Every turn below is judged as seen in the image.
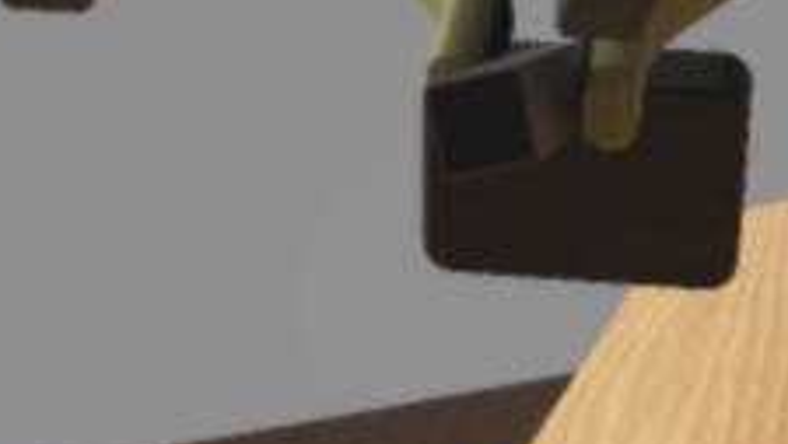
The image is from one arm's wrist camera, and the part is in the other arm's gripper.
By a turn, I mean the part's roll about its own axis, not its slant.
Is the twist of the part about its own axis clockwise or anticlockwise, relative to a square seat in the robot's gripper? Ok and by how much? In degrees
Anticlockwise, 16.0°
